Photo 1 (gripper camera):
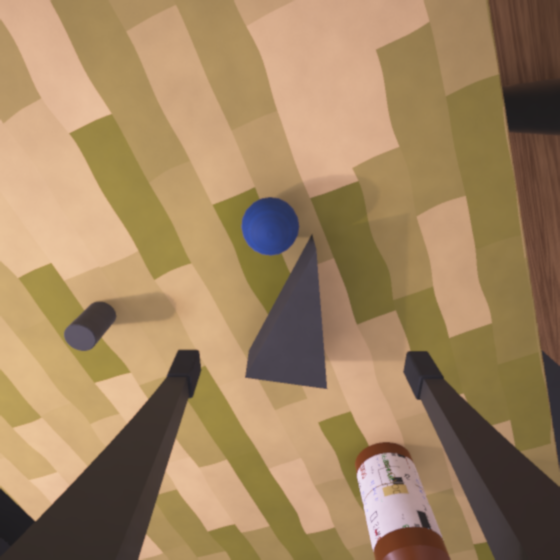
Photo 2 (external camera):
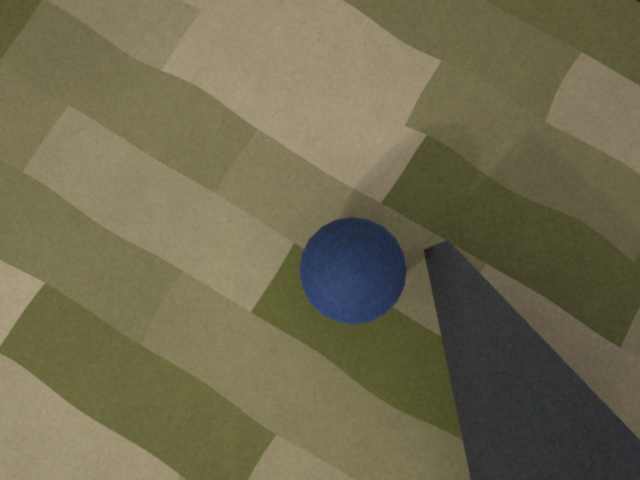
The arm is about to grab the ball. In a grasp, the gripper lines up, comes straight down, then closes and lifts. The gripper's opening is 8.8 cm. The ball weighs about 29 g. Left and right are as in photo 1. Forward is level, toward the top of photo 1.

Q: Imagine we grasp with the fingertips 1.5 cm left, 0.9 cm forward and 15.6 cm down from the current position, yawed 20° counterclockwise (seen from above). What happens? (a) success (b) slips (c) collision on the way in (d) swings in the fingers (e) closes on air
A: a
